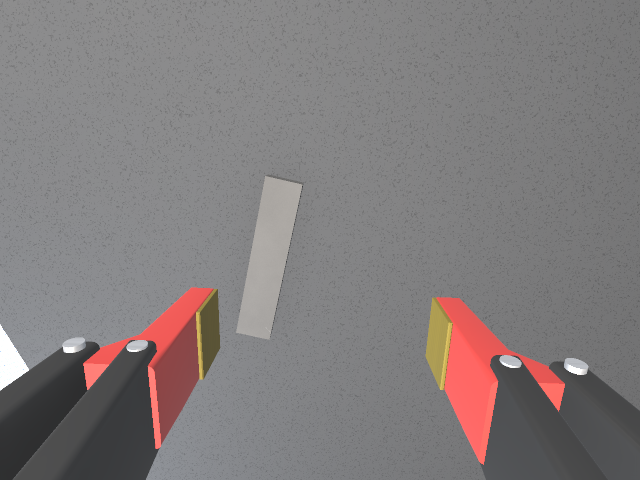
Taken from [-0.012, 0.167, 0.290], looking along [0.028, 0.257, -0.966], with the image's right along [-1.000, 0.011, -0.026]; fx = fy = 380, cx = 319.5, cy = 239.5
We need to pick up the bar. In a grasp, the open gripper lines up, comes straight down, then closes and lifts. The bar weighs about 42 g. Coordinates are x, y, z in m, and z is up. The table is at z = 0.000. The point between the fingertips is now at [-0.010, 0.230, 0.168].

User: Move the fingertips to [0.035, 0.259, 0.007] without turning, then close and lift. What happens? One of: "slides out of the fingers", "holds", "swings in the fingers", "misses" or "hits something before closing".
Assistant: holds

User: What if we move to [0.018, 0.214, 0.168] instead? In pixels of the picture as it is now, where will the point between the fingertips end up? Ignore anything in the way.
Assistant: [244, 278]

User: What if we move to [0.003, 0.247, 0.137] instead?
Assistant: [296, 324]

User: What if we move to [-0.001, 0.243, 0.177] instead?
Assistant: [298, 370]

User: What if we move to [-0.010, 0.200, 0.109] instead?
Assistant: [325, 208]
